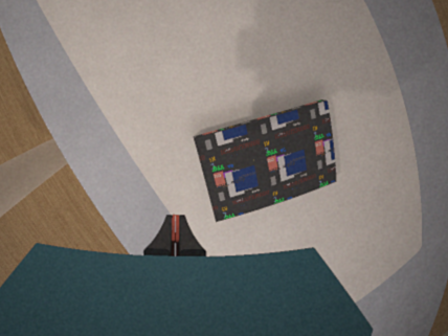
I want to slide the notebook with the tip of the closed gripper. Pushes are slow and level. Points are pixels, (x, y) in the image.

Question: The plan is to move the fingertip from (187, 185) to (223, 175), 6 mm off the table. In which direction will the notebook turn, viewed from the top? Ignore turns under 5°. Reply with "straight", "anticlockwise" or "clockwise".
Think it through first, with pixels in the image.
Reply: In the image, it goes mostly right.
The center of mass is at (272, 161).
The push's line passes through the center of mass.
Pushing right, through the center of mass, slides it with almost no turn.
Answer: straight
